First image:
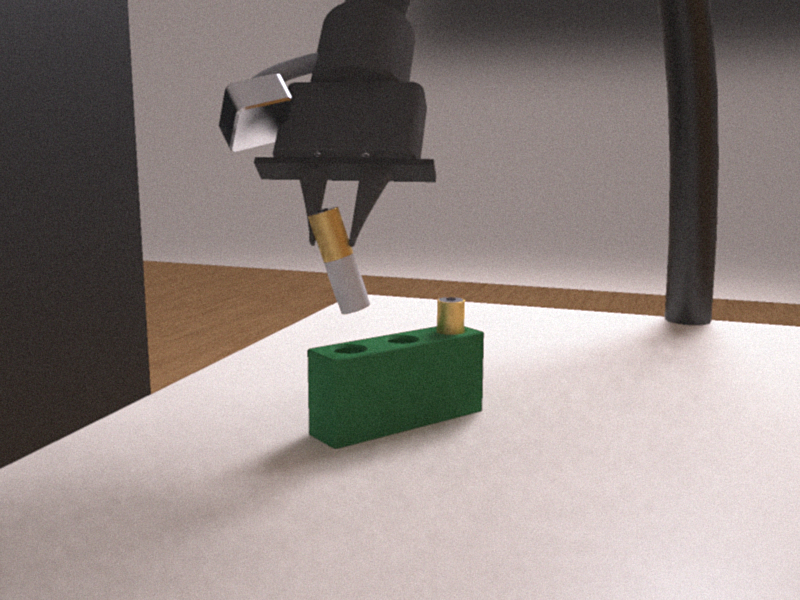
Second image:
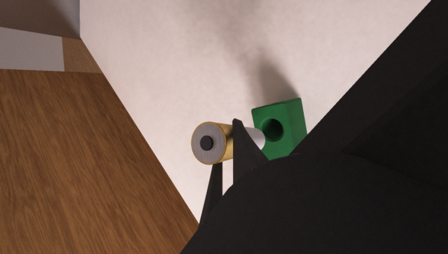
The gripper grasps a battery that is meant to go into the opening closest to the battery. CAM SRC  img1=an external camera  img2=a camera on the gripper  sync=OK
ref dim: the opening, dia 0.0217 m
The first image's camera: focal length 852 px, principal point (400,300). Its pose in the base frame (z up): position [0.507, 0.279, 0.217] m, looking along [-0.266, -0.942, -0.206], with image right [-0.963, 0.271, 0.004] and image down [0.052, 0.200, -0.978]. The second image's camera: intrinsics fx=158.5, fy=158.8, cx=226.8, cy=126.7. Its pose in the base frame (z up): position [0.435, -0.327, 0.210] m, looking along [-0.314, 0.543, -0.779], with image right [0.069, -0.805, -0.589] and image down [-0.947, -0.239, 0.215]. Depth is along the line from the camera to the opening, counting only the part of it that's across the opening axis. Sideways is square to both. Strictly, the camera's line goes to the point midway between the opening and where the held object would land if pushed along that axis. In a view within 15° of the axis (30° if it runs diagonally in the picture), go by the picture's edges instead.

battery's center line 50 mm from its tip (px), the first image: (332,239)
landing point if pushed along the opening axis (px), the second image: (266,132)
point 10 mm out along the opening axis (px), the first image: (349,334)

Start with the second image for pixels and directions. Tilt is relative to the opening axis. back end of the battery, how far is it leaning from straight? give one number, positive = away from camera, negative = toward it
-16°

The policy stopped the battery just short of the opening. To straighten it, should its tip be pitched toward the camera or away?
Its tip should be pitched toward the camera.

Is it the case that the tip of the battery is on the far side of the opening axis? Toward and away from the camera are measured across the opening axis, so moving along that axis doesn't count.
yes
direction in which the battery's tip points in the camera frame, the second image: [0.46, 0.05, 0.88]
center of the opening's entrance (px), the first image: (349,348)
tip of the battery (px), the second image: (253,140)
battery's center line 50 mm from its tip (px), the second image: (226,141)
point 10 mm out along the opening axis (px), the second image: (267,132)
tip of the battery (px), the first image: (356,309)
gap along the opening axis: 29 mm

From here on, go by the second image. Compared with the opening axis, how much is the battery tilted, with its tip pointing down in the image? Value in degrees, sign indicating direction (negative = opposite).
8

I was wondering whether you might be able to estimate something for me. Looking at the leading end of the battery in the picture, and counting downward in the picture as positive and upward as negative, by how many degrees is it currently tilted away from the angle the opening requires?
+8°
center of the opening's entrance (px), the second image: (271,129)
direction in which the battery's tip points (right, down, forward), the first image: [0.30, 0.93, 0.18]
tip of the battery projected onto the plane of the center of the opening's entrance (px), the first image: (356,350)

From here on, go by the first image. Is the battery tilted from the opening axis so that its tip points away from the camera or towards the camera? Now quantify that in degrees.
towards, 2 degrees

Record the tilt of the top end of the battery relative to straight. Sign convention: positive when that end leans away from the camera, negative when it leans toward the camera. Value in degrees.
2°
